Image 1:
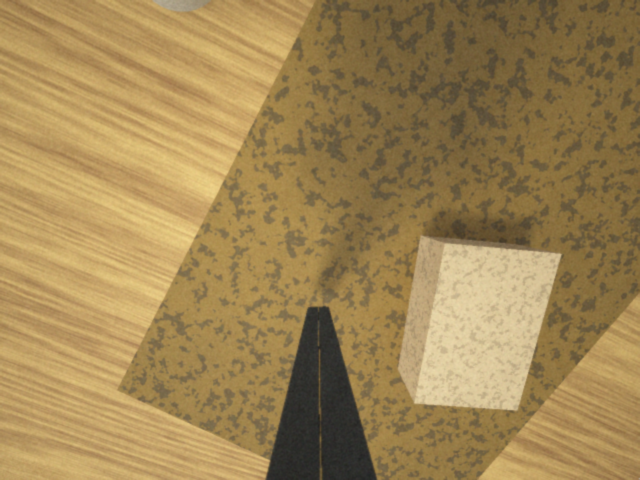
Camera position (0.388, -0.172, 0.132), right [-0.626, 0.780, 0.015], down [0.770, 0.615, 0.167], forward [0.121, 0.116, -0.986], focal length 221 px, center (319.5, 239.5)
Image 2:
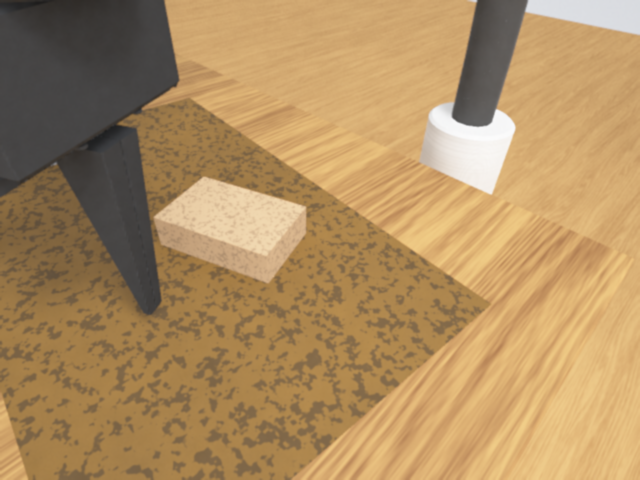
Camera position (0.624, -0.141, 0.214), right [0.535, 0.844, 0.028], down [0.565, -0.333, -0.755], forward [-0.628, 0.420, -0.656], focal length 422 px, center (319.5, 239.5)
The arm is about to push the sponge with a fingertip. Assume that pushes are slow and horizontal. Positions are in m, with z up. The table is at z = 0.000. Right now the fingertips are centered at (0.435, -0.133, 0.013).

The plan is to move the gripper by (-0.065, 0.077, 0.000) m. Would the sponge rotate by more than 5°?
Yes.

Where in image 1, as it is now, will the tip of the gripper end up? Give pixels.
(492, 304)
